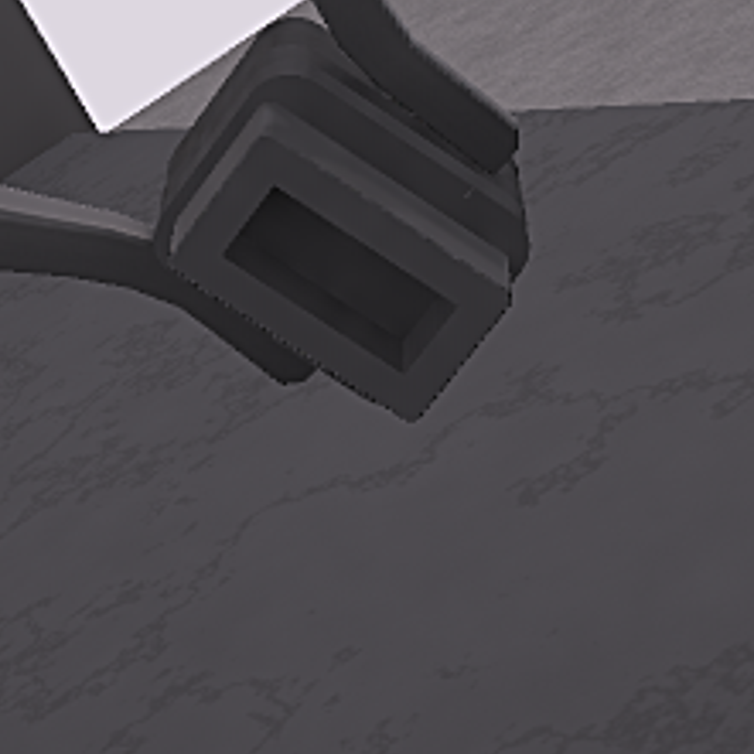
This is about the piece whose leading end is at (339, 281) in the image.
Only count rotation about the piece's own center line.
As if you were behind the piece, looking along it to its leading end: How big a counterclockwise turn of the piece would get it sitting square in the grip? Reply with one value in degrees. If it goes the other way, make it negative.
5
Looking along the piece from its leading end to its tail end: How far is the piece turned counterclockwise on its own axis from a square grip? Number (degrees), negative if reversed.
5
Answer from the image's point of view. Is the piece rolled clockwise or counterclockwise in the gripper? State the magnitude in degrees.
Counterclockwise, 5°
